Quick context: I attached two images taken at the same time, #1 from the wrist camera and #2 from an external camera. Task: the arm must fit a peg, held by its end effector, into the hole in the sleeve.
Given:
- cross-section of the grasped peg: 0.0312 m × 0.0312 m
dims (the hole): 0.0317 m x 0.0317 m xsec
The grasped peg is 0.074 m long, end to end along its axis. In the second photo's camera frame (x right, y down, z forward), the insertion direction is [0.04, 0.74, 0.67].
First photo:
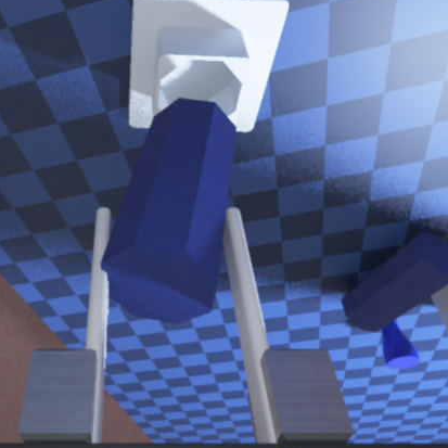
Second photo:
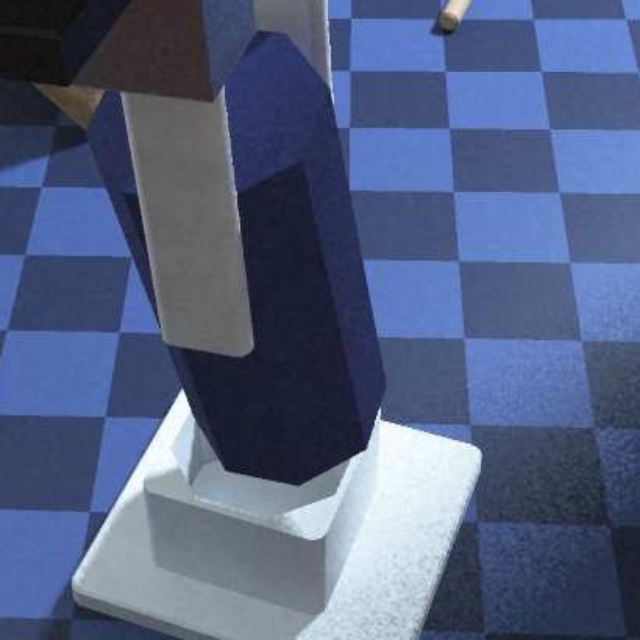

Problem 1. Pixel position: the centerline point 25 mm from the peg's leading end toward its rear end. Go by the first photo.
(183, 176)
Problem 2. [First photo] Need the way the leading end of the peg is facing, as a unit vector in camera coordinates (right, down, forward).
[0.22, -0.69, 0.69]
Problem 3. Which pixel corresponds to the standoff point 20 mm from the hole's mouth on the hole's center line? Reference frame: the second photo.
(261, 368)
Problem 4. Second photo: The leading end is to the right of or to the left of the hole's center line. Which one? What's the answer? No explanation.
Right
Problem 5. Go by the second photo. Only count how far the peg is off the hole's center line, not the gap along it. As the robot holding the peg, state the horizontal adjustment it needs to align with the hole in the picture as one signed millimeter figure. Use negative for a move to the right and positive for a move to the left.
+4.7 mm
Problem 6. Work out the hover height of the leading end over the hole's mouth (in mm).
17.1
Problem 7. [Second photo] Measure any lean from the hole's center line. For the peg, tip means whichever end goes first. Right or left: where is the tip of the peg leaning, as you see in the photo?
right
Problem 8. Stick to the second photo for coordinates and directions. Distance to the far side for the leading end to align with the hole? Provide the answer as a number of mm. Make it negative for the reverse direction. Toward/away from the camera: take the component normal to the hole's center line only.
5.1
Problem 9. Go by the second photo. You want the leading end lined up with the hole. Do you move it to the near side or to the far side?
Far side
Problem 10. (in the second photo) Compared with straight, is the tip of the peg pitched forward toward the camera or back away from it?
The tip is pitched back away from the camera.
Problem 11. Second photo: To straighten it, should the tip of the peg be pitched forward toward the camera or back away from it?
The tip should be pitched forward toward the camera.
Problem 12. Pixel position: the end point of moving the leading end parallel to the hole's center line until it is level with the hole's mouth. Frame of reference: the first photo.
(189, 109)
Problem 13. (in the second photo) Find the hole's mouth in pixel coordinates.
(264, 445)
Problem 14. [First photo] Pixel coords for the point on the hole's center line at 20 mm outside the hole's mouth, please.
(203, 128)
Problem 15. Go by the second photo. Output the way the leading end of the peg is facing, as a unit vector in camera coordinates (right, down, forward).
[0.18, 0.60, 0.78]
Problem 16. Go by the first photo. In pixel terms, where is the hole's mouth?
(199, 96)
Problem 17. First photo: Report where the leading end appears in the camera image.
(192, 136)
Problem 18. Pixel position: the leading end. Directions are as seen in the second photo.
(289, 400)
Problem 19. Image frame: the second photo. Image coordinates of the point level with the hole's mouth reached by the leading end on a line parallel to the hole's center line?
(290, 465)
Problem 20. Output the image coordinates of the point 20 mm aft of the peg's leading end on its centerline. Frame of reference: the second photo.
(270, 334)
